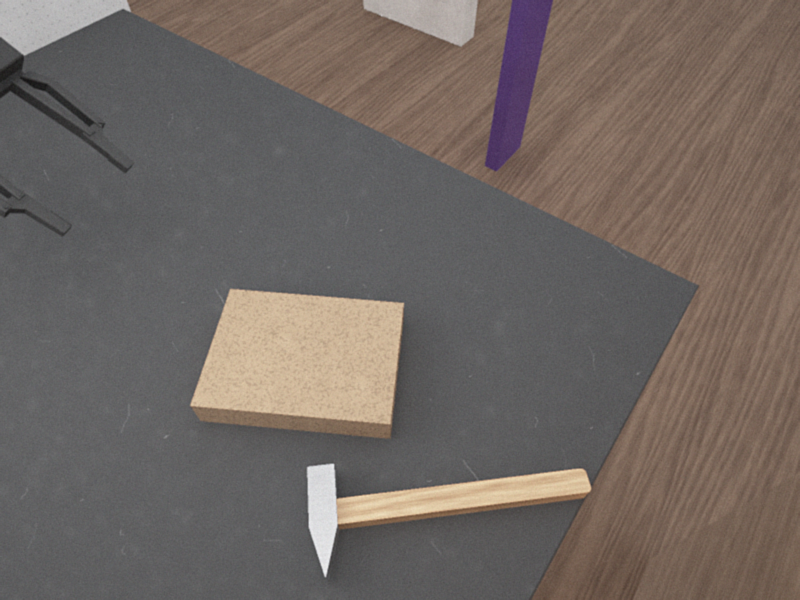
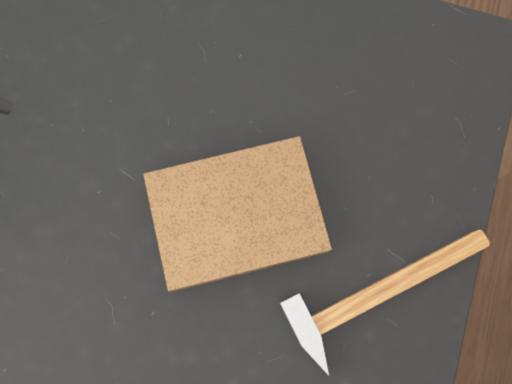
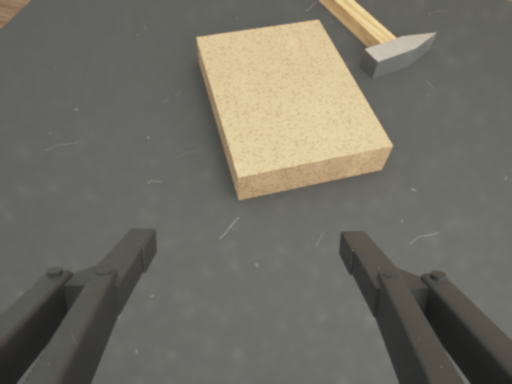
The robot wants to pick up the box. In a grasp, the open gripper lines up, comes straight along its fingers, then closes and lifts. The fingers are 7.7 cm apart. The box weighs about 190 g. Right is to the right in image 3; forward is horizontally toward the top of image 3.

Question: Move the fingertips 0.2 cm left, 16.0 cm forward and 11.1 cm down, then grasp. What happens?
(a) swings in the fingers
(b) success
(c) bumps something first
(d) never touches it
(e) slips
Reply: c

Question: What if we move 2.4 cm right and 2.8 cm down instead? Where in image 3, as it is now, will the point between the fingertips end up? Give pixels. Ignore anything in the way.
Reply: [298, 268]

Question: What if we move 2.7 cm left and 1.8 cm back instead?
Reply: [180, 283]
